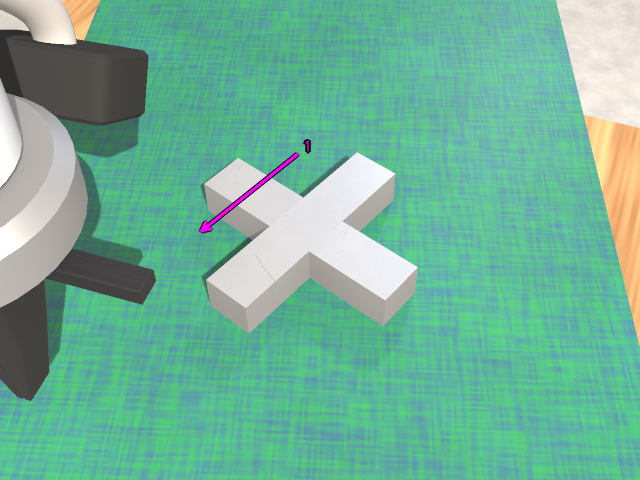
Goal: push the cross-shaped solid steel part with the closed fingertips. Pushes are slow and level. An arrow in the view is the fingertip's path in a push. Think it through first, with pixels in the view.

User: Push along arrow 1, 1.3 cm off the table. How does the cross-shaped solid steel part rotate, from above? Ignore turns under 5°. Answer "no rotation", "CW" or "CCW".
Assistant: Center of mass: [306, 237]
Path: [296, 154] to [201, 230]
Looking along the push, its line passes 3.8 cm right of the center of mass.
Pushing on the right turns it counterclockwise.
Answer: CCW
